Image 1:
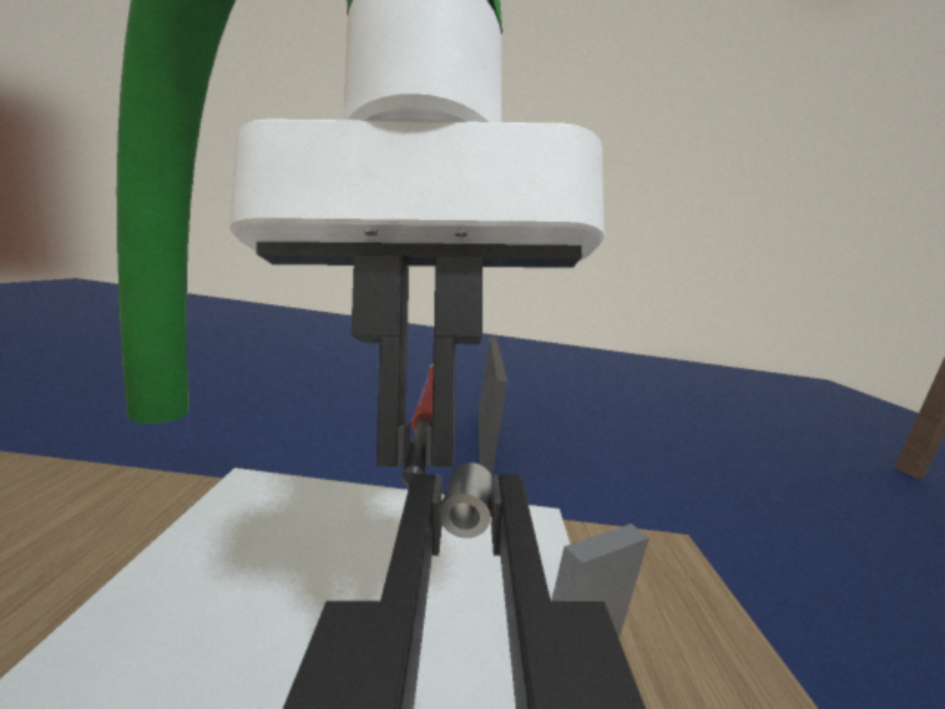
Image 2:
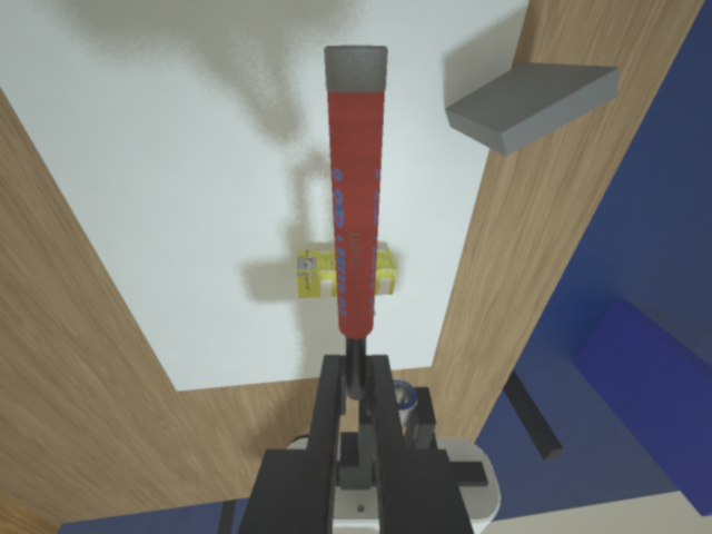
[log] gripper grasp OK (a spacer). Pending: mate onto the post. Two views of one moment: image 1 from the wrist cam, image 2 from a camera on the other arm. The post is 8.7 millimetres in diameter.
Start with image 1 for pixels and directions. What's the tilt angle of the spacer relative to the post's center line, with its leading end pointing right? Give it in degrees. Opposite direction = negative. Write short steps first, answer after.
Leading end at (471, 482)
10 mm back along its center line: (468, 499)
If it were straight, that would be at (471, 499)
The difference has a component of 3.4 px left
At about 2.92 px/mm, that's 3.4 / 2.92 = 1.2 mm
Its back end leans asin(1.2 / 10) = 7° that way, so its leading end points right
Answer: 7
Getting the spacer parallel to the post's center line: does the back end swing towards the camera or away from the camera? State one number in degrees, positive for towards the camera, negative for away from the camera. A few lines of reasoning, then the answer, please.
If it were straight, the spacer would be seen about 33° from end-on
It's seen about 34° from end-on
Its back end leans 34 - 33 = 1° away from the camera, so its leading end points towards the camera
Answer: 1
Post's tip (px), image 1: (412, 479)
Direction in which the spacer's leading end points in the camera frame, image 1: [0.11, -0.26, 0.96]
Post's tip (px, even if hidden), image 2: (355, 393)
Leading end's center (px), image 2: (400, 393)
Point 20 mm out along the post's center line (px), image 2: (355, 415)
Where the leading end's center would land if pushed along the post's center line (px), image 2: (400, 392)
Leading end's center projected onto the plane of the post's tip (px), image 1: (471, 480)
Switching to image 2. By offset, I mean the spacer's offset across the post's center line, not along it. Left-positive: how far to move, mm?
21.4 mm
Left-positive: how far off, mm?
-21.4 mm
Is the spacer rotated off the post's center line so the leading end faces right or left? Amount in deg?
7° right
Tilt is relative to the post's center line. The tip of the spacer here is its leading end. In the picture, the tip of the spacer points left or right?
right
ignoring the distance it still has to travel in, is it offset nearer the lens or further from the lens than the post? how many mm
further from the lens, 3.5 mm
